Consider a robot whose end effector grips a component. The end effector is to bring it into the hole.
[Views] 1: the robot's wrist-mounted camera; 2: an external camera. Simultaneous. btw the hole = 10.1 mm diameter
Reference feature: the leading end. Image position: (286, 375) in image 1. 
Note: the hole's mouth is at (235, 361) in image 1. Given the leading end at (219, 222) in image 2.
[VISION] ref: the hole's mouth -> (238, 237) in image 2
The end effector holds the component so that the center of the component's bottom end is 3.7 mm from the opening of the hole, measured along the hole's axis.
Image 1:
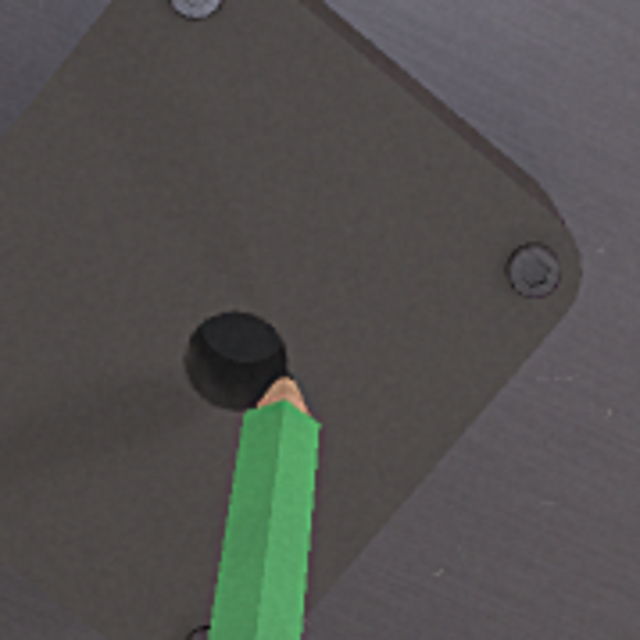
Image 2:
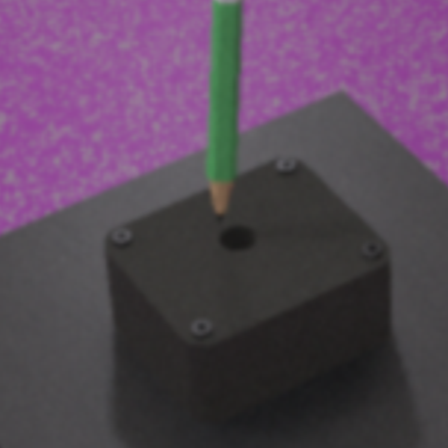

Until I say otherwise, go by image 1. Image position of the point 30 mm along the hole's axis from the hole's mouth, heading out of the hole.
(218, 437)
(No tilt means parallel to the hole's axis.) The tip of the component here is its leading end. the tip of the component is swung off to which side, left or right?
right
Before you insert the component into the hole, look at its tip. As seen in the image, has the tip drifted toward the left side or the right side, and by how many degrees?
The right side, 2 degrees
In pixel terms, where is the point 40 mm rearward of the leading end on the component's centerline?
(262, 574)
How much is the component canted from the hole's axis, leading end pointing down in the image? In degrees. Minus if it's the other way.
-11
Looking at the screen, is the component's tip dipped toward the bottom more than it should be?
No
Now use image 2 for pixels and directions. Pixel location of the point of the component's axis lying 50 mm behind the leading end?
(226, 53)
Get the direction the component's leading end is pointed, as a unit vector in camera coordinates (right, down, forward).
[-0.03, 0.91, 0.41]
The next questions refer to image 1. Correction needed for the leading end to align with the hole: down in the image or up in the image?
Up
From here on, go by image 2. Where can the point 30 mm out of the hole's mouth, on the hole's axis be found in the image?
(231, 149)
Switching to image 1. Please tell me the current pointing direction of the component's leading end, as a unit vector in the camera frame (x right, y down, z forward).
[-0.06, -0.46, 0.88]
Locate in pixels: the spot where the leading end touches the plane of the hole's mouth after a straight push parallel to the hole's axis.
(287, 367)
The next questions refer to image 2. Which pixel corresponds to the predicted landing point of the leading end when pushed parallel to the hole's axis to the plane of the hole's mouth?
(220, 233)
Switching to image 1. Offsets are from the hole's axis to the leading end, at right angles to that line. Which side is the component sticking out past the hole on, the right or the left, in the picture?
right
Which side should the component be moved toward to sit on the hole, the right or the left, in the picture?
left
